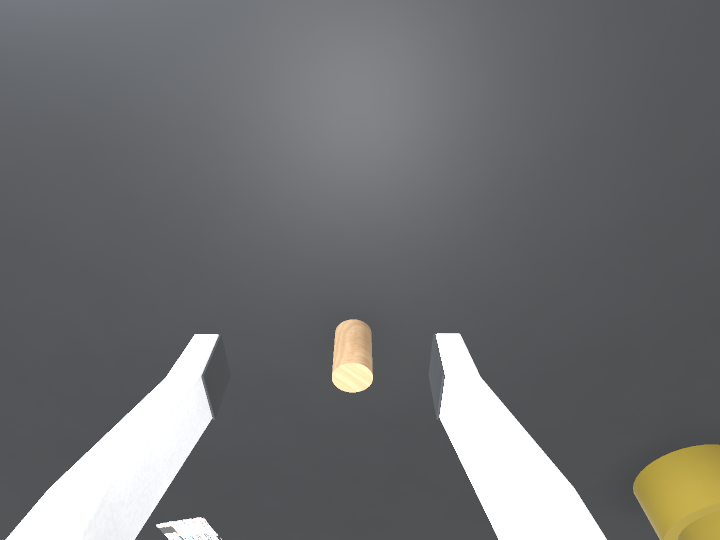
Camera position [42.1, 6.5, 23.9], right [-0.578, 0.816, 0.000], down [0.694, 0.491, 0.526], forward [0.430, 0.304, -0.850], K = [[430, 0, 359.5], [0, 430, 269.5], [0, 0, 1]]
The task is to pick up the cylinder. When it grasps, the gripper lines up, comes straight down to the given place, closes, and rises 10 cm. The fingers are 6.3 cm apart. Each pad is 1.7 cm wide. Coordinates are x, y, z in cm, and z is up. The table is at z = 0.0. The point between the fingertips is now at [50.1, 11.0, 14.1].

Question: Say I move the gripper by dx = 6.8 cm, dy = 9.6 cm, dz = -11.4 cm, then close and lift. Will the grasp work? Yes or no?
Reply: No

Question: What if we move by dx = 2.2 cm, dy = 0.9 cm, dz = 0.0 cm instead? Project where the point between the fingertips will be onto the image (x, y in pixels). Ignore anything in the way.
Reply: [315, 406]

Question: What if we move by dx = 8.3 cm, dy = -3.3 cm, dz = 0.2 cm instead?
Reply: [127, 458]
